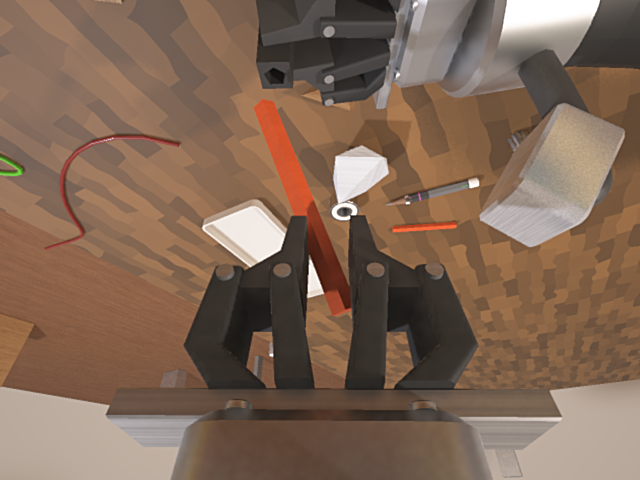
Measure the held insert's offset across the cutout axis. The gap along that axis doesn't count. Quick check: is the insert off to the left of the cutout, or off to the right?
It's off to the left.
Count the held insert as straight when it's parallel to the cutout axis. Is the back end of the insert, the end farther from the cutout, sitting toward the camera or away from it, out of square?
Toward the camera
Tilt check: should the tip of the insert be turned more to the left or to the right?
right
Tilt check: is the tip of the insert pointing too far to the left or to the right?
left
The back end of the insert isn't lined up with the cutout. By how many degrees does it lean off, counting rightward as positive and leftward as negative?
+20°
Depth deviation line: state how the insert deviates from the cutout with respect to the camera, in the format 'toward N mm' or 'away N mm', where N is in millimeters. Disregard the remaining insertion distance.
away 1.1 mm
